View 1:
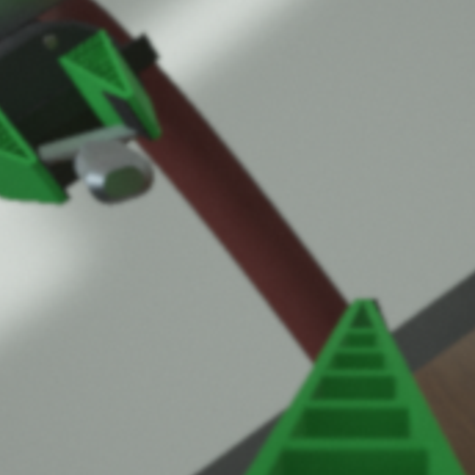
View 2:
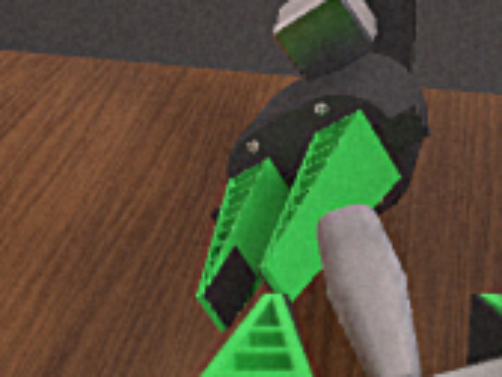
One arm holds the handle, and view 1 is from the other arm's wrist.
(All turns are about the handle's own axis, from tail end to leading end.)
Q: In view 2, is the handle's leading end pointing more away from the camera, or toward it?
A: Away

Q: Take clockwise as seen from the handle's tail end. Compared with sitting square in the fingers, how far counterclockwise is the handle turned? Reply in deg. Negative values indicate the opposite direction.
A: 18
